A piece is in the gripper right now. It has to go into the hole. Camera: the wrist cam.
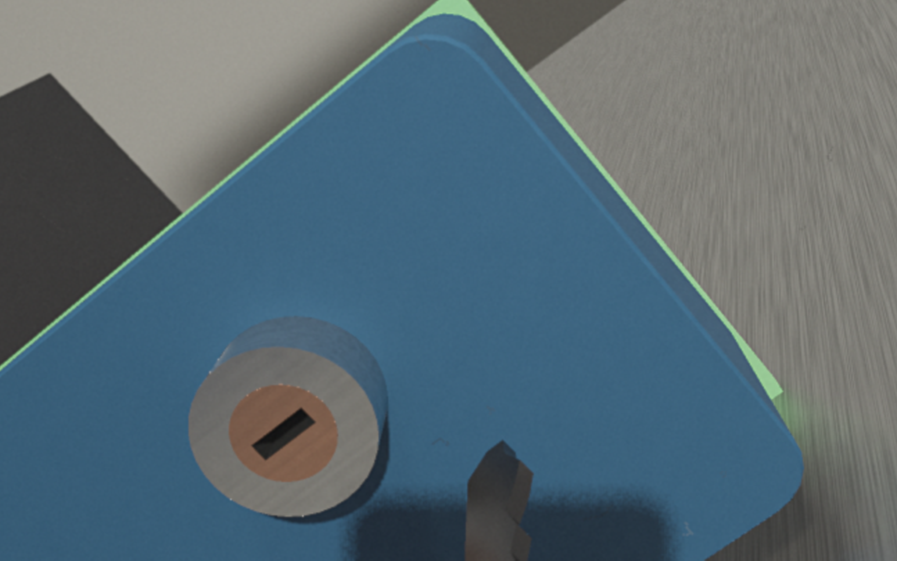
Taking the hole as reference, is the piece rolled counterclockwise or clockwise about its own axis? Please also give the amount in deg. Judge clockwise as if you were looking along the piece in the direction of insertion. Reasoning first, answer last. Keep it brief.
Across its tip, its midline runs from (493,458) to (509,446)
Matched to the hole, that would run from (493,457) to (509,446)
So it's rolled about 2° counterclockwise
So: 2° counterclockwise
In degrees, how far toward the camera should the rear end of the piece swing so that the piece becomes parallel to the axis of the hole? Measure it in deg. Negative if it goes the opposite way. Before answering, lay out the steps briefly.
If it were straight, the piece would be seen about 34° from end-on
It's seen about 36° from end-on
Its rear end leans 36 - 34 = 2° away from the camera, so its tip points toward the camera
So: +2
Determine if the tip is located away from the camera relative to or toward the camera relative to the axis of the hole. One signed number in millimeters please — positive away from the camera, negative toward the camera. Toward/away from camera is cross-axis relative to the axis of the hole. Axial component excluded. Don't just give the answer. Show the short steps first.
Tip at (501,452), hole at (283,433)
Gap along the axis ≈ 7.7 mm
Pushed straight in, it lands at (501,418)
Its miss has a component of 59.8 px toward the camera
Scale that way ≈ 6.54 px/mm
Offset = 59.8 / 6.54 = 9.1 mm
So: -9.1
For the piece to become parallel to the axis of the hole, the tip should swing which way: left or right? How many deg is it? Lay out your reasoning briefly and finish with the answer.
Tip at (501,452)
10 mm back along its center line: (502,506)
If it were straight, that would be at (500,503)
The difference has a component of 2.2 px right
At about 8.61 px/mm, that's 2.2 / 8.61 = 0.3 mm
Its rear end leans asin(0.3 / 10) = 2° that way, so its tip points left
So: 2° right
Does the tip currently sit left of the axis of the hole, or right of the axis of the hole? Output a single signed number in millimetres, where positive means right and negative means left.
+28.4
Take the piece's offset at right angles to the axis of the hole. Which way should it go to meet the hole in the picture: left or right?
Left
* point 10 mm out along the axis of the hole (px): (263,479)
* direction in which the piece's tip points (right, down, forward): [-0.01, -0.27, 0.96]
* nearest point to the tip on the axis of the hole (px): (268,468)
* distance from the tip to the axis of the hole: 29.9 mm
